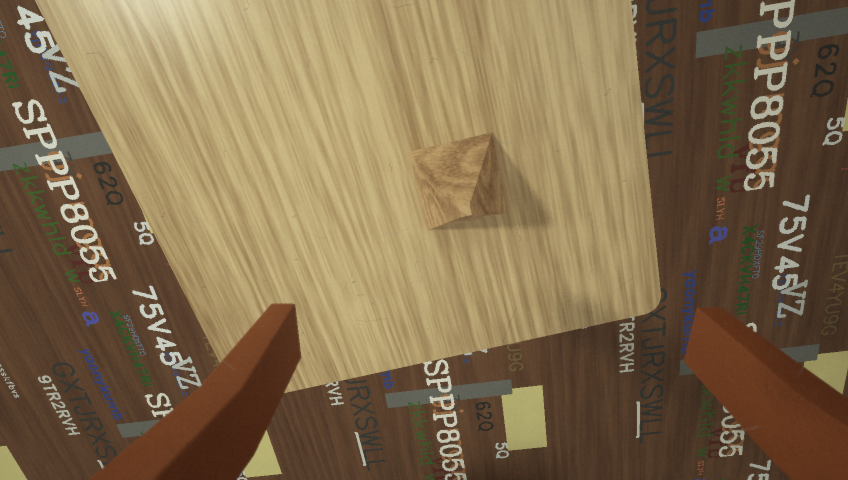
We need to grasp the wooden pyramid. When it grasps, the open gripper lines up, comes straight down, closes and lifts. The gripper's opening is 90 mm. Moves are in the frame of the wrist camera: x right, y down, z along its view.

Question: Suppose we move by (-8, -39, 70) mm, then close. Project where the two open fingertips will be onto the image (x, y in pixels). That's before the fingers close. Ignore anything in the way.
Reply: (330, 195) and (561, 196)

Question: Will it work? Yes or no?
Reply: Yes

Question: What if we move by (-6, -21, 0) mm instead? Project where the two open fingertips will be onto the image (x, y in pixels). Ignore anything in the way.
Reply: (271, 241) and (662, 243)

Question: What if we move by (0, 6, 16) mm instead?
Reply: (315, 341) and (654, 345)
